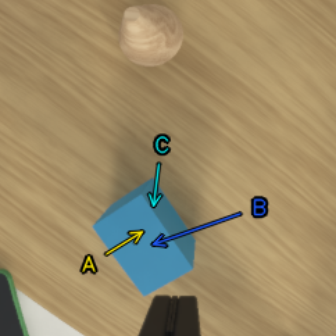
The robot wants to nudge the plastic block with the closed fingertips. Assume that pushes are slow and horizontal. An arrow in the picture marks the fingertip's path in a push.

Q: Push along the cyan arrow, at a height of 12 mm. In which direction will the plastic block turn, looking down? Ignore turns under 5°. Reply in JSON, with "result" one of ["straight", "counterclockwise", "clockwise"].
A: {"result": "counterclockwise"}
